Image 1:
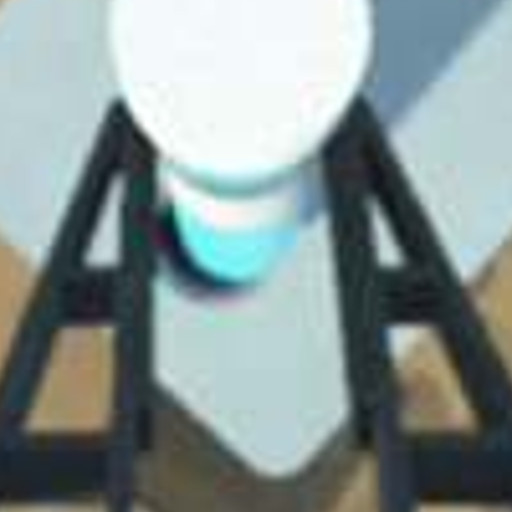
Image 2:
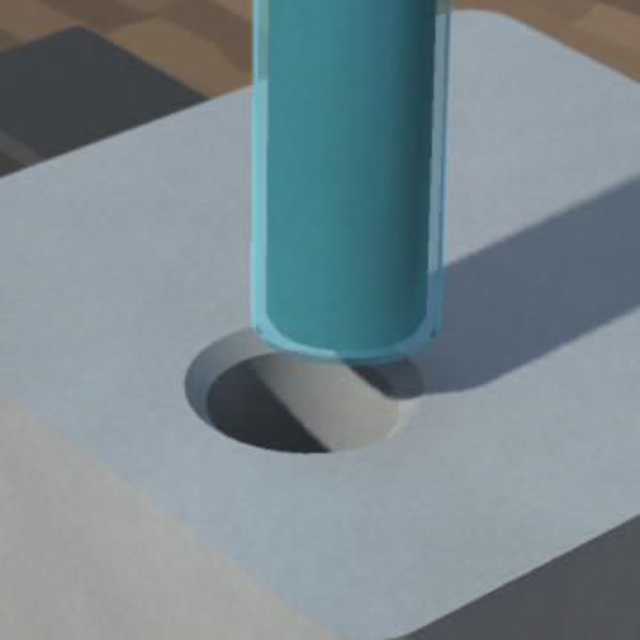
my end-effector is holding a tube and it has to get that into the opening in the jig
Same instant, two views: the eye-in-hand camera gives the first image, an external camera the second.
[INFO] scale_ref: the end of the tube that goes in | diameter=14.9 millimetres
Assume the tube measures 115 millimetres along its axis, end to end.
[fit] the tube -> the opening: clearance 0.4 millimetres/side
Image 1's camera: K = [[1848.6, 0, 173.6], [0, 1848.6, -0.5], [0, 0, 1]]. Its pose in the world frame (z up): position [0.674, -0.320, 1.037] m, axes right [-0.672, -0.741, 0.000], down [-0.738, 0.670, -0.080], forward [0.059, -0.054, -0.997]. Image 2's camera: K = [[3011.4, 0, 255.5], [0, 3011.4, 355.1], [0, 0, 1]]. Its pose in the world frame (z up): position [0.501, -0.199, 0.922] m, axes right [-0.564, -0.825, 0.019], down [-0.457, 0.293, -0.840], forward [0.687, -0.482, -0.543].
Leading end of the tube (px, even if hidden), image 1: (239, 221)
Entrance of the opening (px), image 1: (215, 233)
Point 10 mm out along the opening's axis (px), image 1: (217, 237)
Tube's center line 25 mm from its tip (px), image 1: (239, 196)
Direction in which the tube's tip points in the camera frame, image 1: [0.03, 0.24, 0.97]
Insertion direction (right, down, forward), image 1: [0.00, 0.08, 1.00]
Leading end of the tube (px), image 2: (345, 331)
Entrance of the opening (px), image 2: (304, 385)
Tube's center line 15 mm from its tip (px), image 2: (349, 152)
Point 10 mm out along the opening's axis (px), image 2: (307, 277)
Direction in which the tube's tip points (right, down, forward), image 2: [-0.01, 0.92, 0.40]
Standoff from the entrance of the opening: 4.2 mm
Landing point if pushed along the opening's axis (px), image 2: (343, 376)
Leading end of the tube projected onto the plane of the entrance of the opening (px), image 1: (238, 220)
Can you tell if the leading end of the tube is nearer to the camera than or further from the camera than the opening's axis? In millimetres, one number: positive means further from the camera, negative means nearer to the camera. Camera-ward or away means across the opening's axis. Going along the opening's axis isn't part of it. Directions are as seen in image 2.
1.5
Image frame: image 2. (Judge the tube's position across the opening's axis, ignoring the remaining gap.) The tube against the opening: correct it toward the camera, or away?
toward the camera
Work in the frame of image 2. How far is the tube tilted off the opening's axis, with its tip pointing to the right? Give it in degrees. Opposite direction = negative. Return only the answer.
1
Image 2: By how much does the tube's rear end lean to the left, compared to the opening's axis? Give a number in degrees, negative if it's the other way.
1
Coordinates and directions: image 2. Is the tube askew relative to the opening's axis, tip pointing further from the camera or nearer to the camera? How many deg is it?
Nearer, 9°
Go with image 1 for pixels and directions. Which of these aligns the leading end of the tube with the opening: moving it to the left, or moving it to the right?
Left
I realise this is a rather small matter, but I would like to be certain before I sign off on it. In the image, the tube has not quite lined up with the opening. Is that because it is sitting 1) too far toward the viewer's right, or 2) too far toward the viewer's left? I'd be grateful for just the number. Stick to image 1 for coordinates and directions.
1
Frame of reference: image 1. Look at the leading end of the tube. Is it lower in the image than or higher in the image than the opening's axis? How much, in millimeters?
Higher, 1.8 mm
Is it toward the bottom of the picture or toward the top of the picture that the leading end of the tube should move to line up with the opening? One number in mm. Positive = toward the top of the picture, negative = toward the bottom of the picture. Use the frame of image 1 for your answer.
-1.8
